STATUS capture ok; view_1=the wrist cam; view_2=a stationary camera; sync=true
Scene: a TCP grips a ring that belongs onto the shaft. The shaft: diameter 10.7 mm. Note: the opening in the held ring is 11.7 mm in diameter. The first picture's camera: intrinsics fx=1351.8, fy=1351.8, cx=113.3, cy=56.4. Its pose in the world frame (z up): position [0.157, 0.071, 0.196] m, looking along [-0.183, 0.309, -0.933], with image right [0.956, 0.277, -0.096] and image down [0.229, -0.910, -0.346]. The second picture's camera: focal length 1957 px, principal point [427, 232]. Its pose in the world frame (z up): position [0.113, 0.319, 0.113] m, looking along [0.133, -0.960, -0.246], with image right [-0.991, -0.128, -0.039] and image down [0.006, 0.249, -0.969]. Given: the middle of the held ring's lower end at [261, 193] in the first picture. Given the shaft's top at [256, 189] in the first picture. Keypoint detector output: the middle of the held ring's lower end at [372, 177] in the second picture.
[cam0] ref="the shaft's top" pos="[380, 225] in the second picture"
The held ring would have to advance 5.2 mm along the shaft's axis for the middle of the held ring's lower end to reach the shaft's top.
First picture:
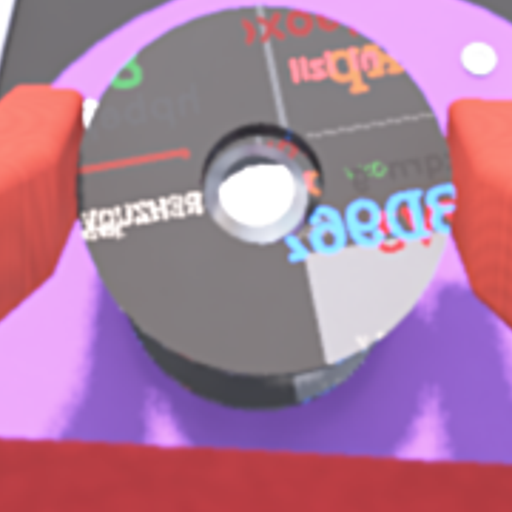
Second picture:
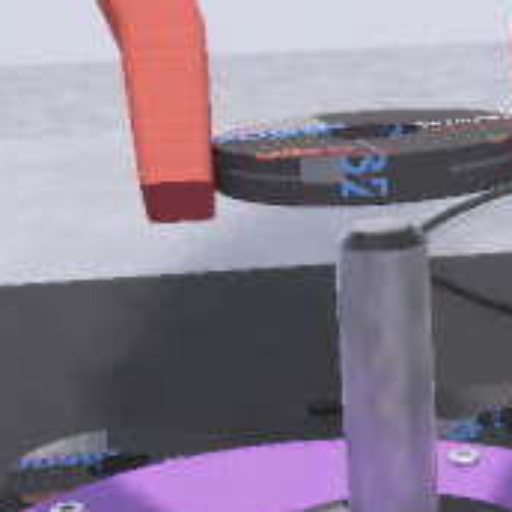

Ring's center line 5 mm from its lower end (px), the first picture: [262, 182]
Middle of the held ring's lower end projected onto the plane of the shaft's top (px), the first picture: [261, 206]
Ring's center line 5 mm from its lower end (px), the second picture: [370, 134]
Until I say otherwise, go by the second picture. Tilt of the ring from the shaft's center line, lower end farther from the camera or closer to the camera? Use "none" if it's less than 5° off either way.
none
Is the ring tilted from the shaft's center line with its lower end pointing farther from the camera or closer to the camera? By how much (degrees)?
Closer, 3°
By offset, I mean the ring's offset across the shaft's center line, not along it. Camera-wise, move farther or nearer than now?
Nearer
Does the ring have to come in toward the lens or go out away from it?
in
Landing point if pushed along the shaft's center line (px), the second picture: [374, 222]
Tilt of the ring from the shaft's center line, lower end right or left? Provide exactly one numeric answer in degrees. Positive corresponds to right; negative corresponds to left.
1
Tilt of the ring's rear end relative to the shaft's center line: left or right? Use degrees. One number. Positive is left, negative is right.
1
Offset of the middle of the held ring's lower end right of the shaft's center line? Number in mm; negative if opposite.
-0.6
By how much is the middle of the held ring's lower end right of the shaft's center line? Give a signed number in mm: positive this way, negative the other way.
-0.6
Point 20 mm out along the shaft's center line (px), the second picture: [372, 51]
